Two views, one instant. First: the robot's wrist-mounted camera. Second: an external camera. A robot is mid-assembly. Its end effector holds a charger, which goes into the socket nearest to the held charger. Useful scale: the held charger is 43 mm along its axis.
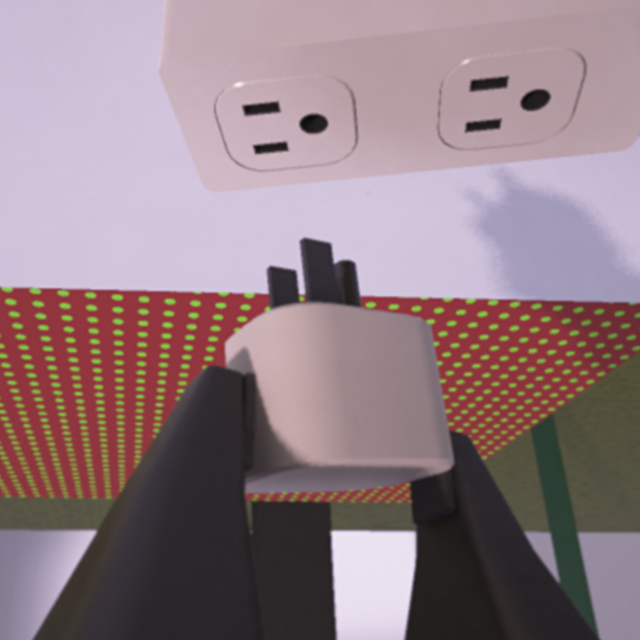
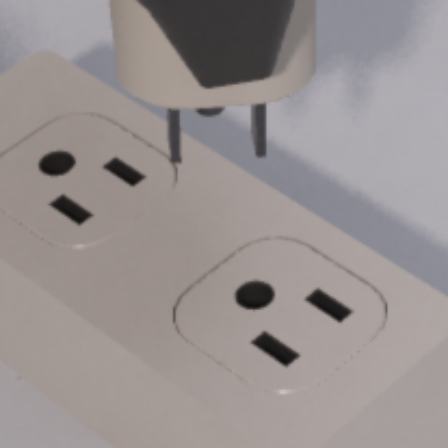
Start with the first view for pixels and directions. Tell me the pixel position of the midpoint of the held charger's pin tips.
(319, 258)

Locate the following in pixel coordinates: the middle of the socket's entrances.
(288, 126)

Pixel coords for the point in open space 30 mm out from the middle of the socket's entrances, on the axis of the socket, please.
(291, 234)

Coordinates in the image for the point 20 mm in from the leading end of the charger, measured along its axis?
(331, 354)

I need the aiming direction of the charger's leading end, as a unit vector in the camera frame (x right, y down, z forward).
[-0.11, -0.94, 0.33]

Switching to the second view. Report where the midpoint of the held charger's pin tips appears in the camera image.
(213, 131)

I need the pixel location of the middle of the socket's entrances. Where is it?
(279, 311)

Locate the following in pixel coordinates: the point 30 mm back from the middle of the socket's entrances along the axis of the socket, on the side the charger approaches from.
(267, 180)

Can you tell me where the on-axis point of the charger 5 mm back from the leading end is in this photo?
(212, 103)

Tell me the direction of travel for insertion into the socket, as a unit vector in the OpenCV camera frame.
[0.05, 0.74, 0.67]

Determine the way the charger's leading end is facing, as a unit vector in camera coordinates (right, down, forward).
[-0.01, 0.82, 0.57]

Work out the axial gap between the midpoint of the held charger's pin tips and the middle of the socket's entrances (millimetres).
39.9

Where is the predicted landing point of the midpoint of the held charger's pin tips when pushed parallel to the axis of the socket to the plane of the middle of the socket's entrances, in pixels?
(234, 310)

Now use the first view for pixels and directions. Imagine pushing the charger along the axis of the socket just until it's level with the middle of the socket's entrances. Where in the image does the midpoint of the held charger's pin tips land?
(312, 109)

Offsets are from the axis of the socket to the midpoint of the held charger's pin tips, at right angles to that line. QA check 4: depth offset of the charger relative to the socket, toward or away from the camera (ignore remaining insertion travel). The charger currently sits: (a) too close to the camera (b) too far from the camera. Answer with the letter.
a

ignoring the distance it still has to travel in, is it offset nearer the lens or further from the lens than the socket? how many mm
nearer the lens, 5.2 mm

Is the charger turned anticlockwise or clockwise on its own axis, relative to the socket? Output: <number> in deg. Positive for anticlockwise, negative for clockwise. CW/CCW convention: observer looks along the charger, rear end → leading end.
-38

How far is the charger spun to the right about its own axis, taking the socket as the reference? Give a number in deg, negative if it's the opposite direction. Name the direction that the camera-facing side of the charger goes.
+38

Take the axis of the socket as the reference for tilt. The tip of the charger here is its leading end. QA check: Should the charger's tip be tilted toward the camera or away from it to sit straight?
The tip should be tilted 8° away from the camera.

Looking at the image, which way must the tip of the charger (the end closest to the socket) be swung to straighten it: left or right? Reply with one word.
right

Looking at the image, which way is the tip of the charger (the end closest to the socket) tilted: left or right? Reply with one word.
left
